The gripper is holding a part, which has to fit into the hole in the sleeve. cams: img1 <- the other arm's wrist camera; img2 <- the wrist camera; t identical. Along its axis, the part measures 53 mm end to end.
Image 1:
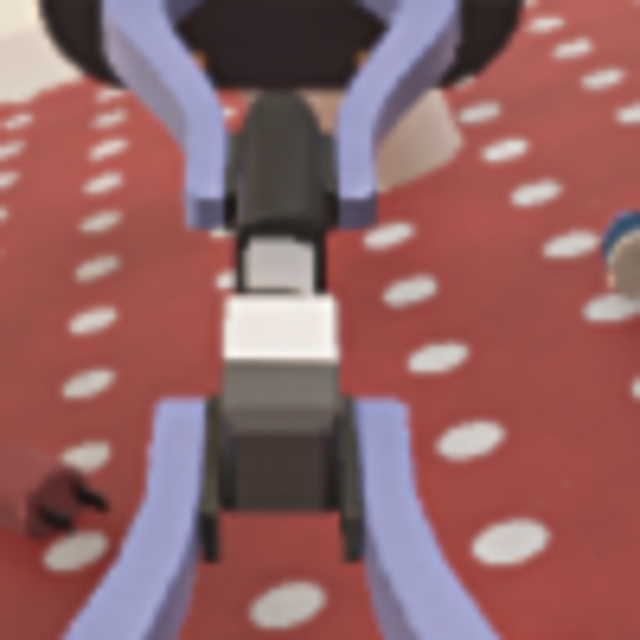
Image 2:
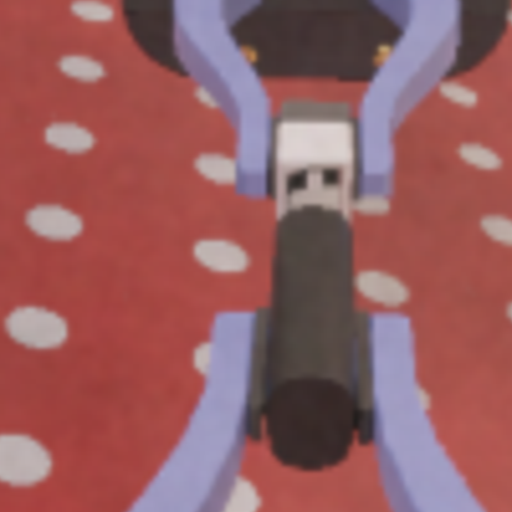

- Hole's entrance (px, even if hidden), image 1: (280, 345)
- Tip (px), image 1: (280, 319)
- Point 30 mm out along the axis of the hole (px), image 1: (280, 224)
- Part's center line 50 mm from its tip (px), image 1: (280, 143)
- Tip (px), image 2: (313, 211)
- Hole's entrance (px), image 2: (314, 194)
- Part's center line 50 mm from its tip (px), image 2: (310, 410)
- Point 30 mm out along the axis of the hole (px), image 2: (312, 295)
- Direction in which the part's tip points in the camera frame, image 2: [0.03, -0.50, 0.86]
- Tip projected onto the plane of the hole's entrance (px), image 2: (314, 194)
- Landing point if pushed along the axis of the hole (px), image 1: (280, 345)

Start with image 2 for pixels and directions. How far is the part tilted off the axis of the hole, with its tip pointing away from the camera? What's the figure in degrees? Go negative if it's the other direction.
0
